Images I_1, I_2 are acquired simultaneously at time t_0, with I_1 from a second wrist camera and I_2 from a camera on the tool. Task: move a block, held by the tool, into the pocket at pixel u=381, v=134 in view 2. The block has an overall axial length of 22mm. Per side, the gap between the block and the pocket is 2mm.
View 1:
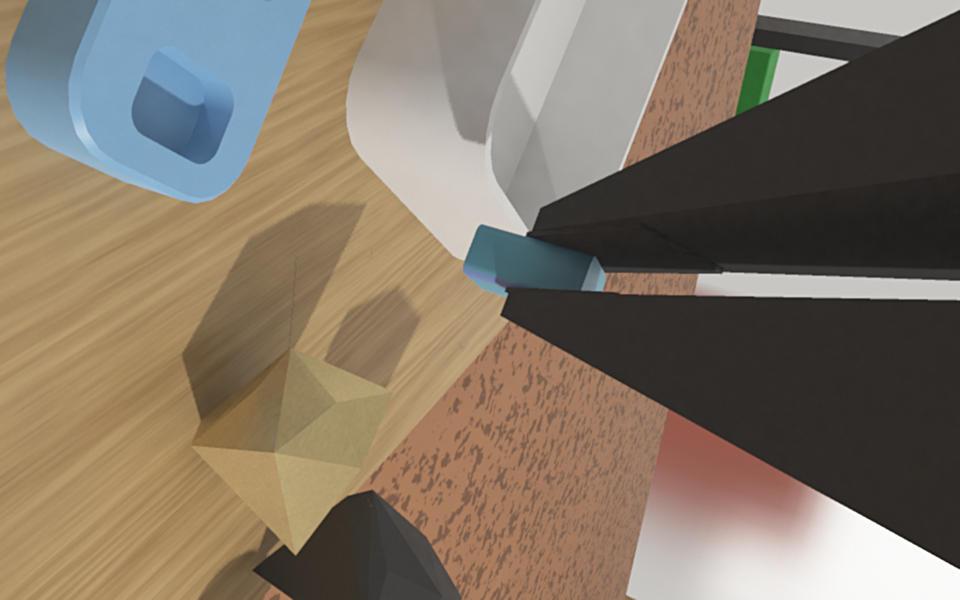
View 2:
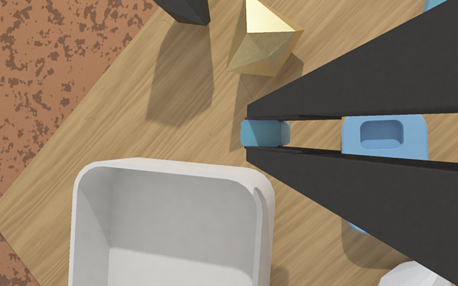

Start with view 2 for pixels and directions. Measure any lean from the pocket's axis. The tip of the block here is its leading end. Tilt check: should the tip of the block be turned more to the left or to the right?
left

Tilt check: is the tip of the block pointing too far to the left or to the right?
right

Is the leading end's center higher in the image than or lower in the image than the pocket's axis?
higher

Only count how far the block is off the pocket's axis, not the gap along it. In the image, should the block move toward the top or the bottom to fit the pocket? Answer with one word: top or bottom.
bottom

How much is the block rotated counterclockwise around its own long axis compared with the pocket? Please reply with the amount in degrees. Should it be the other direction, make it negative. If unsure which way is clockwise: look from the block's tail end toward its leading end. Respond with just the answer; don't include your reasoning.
-3
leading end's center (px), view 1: (482, 257)
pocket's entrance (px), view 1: (186, 108)
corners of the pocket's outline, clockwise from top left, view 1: (159, 36), (240, 93), (209, 171), (123, 124)
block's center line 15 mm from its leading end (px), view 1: (557, 280)
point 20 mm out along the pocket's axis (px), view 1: (291, 135)
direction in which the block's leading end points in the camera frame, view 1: [-0.89, -0.29, 0.36]
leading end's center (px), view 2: (272, 133)
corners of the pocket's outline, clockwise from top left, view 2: (359, 121), (403, 119), (404, 149), (360, 150)
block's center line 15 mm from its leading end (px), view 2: (264, 133)
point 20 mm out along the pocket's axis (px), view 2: (386, 134)
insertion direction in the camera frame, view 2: [0.28, -0.02, 0.96]
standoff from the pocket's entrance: 34 mm
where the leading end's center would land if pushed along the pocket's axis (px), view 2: (284, 133)
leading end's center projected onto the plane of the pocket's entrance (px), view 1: (330, 212)

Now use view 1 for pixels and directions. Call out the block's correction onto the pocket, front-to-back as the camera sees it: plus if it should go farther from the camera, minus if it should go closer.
-44 mm

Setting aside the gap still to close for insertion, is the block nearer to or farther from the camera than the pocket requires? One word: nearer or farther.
farther

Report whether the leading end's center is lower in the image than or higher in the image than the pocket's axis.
lower

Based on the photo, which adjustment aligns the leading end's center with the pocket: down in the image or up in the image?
up
